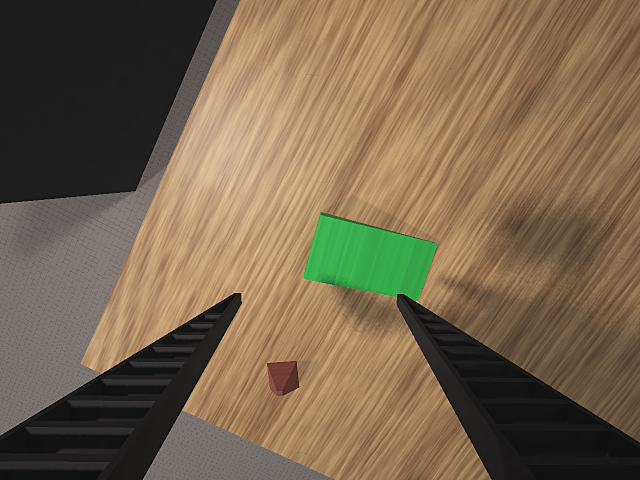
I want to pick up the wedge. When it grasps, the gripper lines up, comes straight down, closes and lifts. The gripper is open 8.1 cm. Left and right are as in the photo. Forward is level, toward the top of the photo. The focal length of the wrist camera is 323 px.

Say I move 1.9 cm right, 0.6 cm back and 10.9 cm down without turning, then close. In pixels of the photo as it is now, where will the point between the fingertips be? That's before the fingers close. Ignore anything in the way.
(342, 257)

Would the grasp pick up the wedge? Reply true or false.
false
